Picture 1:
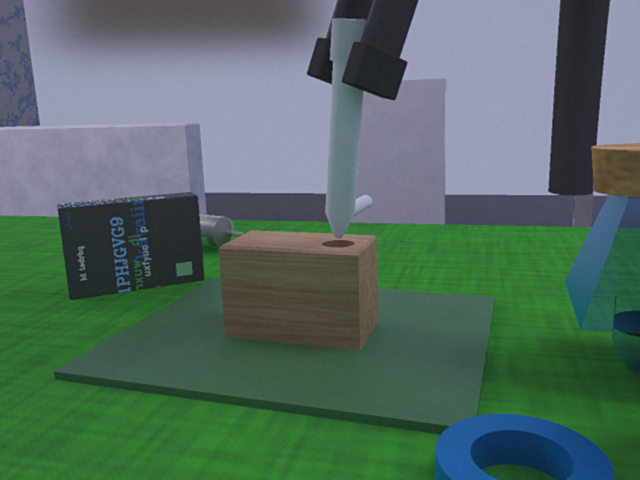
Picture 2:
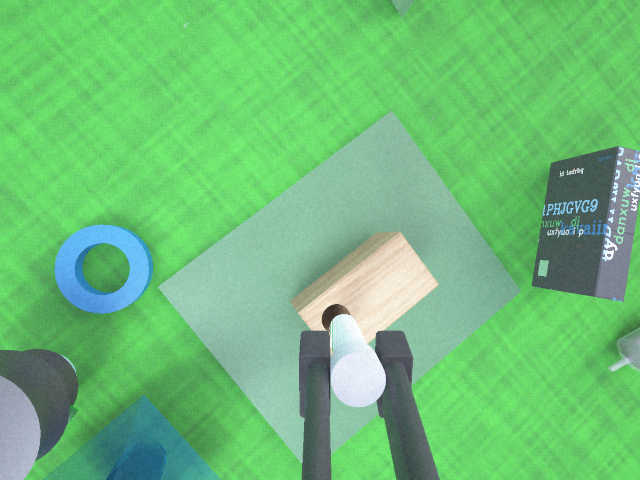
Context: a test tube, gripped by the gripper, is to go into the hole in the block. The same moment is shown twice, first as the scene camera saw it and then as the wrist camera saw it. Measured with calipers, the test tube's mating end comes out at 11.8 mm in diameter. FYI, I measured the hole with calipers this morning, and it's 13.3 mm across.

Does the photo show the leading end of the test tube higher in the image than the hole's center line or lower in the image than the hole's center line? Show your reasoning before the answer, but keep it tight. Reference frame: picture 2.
Leading end at x=342, y=323, hole at x=336, y=319
Gap along the axis ≈ 1.8 mm
Pushed straight in, it lands at x=341, y=323
Its miss has a component of 4.2 px toward the bottom of the picture
Scale that way ≈ 2.26 px/mm
Offset = 4.2 / 2.26 = 1.9 mm
Answer: Lower
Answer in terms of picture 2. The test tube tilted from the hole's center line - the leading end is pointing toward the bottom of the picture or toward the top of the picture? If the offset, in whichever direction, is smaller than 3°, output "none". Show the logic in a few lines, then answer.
Leading end at x=342, y=323
50 mm back along its center line: x=350, y=350
If it were straight, that would be at x=373, y=351
The difference has a component of 1.8 px toward the top of the picture
At about 3.03 px/mm, that's 1.8 / 3.03 = 0.6 mm
Its tail end leans asin(0.6 / 50) = 1° that way, so its leading end points toward the bottom of the picture
Answer: none
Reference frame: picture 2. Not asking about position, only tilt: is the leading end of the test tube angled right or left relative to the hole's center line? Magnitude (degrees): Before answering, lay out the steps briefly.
Leading end at x=342, y=323
50 mm back along its center line: x=350, y=350
If it were straight, that would be at x=373, y=351
The difference has a component of 23.3 px left
At about 2.95 px/mm, that's 23.3 / 2.95 = 7.9 mm
Its tail end leans asin(7.9 / 50) = 9° that way, so its leading end points right
Answer: Right, 9°
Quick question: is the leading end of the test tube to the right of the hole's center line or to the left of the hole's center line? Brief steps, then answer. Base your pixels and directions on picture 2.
Leading end at x=342, y=323, hole at x=336, y=319
Gap along the axis ≈ 1.8 mm
Pushed straight in, it lands at x=341, y=323
Its miss has a component of 5.3 px right
Scale that way ≈ 2.22 px/mm
Offset = 5.3 / 2.22 = 2.4 mm
Answer: Right
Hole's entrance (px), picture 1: x=338, y=243
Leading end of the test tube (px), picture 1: x=338, y=237
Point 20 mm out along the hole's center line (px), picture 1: x=337, y=194
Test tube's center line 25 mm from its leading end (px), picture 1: x=342, y=177
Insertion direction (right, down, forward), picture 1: [0.03, 0.97, 0.23]
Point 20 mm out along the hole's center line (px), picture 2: x=346, y=327
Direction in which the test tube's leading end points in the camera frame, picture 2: [0.00, 0.01, 1.00]
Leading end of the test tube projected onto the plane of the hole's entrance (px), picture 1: x=338, y=241
